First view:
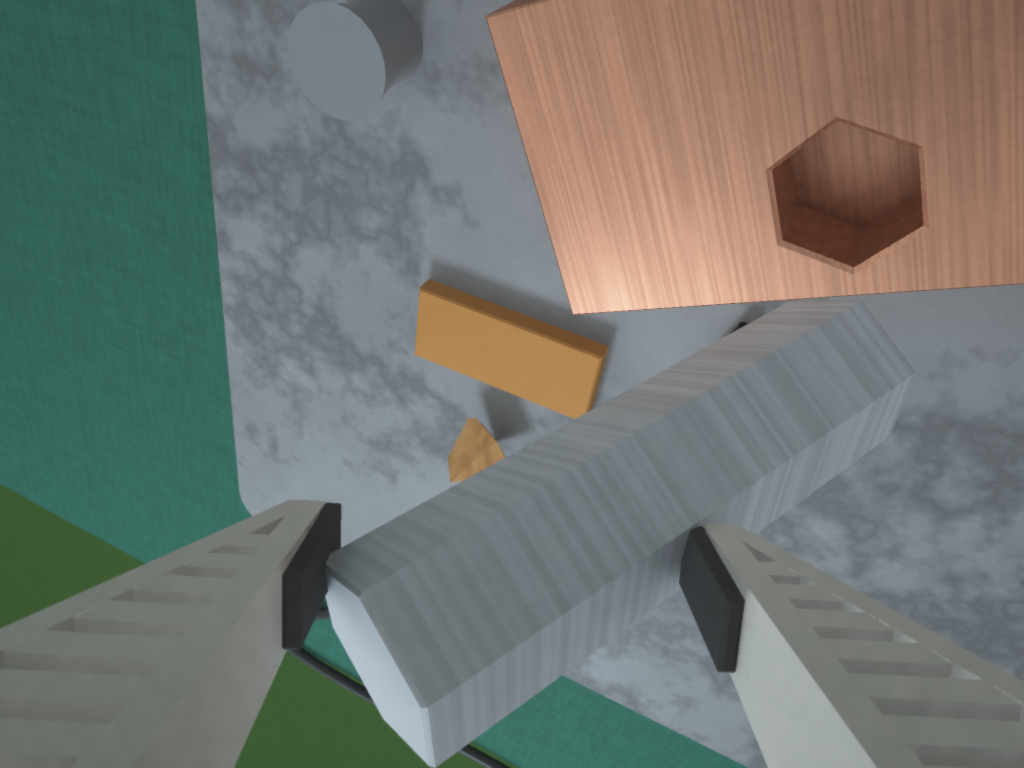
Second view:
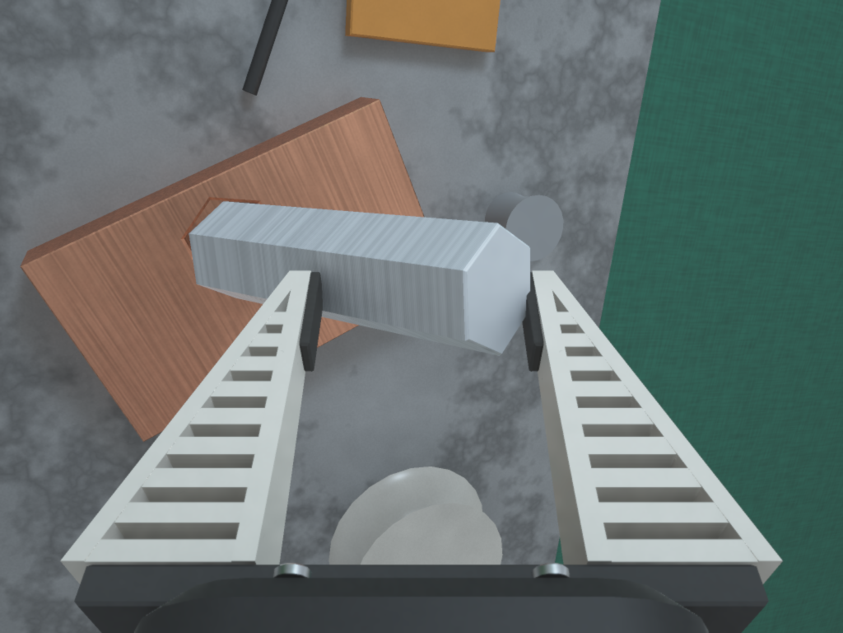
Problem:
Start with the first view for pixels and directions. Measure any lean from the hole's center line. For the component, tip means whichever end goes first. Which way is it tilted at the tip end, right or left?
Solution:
right
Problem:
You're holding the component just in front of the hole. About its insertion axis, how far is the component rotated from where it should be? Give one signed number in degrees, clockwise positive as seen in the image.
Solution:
+21°
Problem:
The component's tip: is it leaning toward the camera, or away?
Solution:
toward
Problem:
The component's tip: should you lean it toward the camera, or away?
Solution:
away
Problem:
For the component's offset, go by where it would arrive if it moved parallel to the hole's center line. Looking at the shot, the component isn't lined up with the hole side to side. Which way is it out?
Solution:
Right
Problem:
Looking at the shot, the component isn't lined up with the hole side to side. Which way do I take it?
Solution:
Left
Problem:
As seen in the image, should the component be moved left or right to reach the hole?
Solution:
Left
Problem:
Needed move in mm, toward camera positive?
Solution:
9.1 mm
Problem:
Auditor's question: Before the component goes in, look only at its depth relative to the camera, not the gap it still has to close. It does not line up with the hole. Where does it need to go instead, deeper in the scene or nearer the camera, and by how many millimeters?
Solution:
Nearer the camera, 9.1 mm
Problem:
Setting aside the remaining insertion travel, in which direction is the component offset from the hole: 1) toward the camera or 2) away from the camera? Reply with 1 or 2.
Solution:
2
